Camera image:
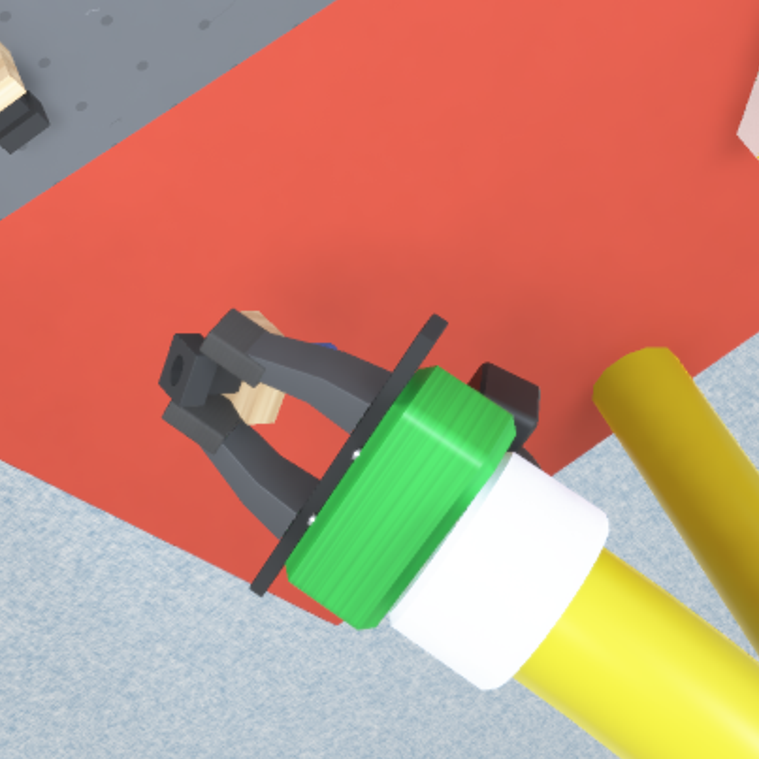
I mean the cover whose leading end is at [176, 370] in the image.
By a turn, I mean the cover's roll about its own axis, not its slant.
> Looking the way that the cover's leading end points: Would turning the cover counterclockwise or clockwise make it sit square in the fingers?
Counterclockwise
